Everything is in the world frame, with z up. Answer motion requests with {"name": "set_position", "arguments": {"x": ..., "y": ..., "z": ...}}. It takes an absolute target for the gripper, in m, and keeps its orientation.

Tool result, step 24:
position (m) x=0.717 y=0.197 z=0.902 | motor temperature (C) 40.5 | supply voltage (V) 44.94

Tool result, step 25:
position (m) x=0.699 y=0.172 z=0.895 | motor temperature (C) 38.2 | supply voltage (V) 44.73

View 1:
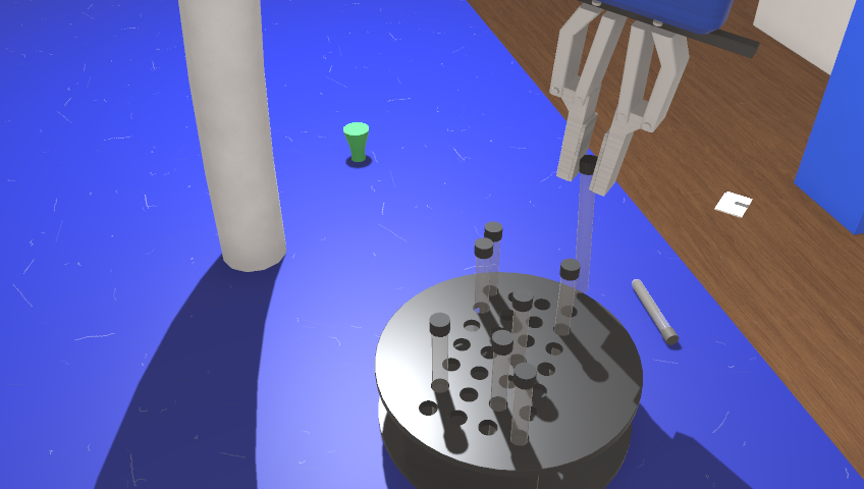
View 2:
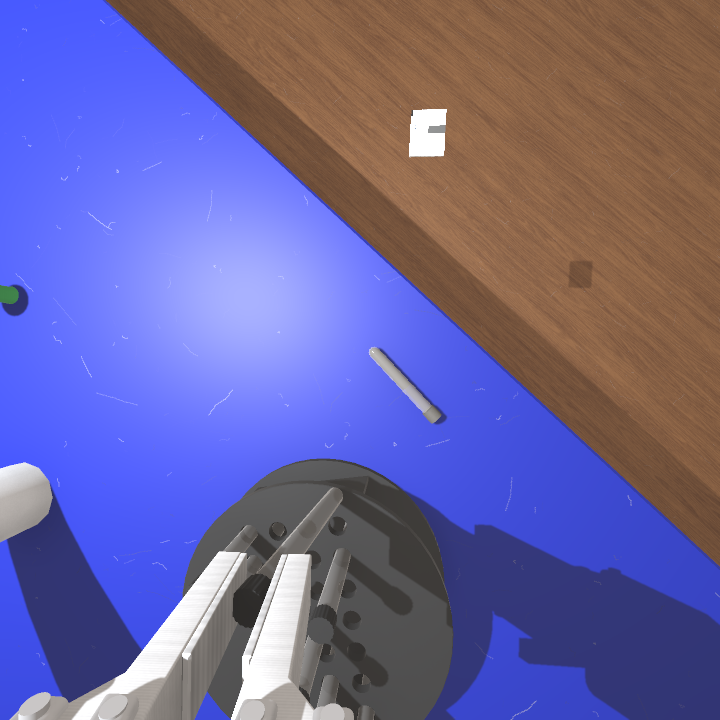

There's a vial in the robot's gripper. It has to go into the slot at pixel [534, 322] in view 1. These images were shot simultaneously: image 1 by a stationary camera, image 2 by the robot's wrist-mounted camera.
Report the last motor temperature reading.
38.2 C

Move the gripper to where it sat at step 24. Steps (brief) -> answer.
Now at x=0.699 y=0.172 z=0.895
Move by x=0.018 y=0.025 z=0.007
x: 0.699 + 0.018 = 0.717
y: 0.172 + 0.025 = 0.197
z: 0.895 + 0.007 = 0.902
Answer: {"name": "set_position", "arguments": {"x": 0.717, "y": 0.197, "z": 0.902}}

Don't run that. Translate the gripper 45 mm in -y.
{"name": "set_position", "arguments": {"x": 0.699, "y": 0.127, "z": 0.895}}
